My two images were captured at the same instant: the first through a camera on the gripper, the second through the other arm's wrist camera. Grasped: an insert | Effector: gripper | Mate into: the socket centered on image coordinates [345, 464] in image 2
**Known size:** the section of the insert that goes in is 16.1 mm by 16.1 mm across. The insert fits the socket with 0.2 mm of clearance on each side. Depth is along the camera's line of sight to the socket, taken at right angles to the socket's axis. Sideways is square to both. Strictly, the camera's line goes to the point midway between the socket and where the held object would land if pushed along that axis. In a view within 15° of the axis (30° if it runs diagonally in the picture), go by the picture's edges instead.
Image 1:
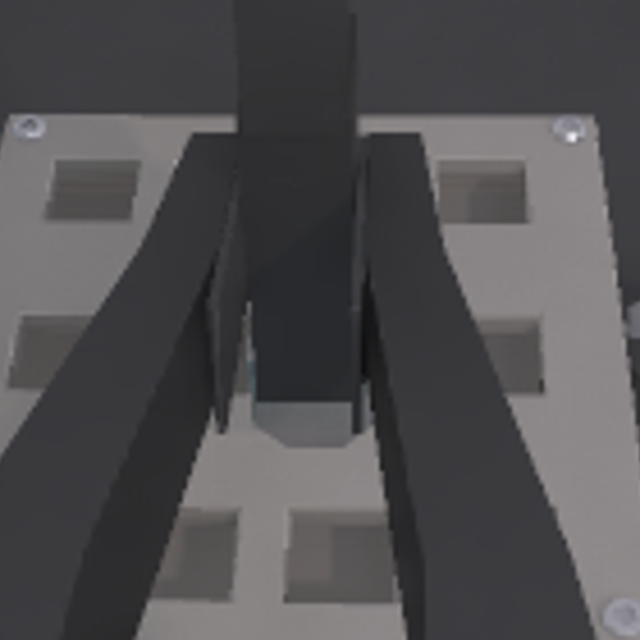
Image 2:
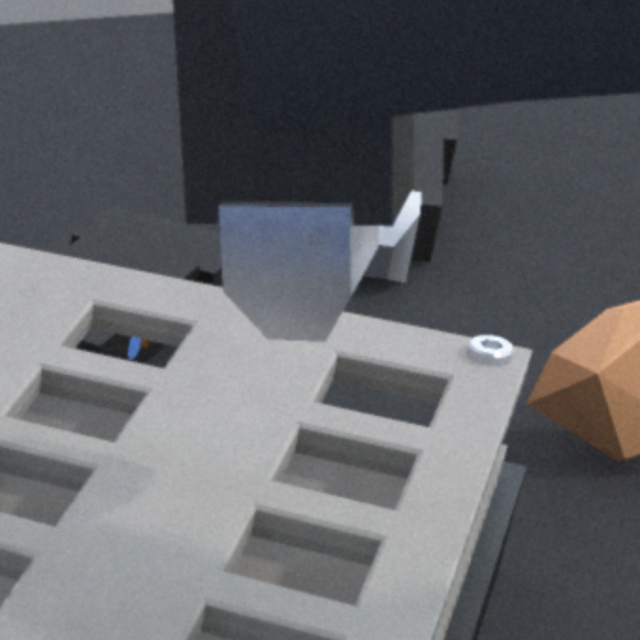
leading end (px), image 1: (316, 430)
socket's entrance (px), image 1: (340, 554)
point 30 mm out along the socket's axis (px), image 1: (334, 440)
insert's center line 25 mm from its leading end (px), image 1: (310, 294)
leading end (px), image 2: (303, 328)
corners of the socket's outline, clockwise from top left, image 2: (300, 424), (418, 451), (395, 508), (271, 478)
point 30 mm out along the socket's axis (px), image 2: (385, 267)
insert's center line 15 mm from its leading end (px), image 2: (299, 222)
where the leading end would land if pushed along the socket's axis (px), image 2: (279, 460)
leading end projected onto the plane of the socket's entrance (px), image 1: (322, 507)
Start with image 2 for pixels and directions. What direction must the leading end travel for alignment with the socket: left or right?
right
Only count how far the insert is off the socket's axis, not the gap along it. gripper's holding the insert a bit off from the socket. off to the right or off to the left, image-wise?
to the left
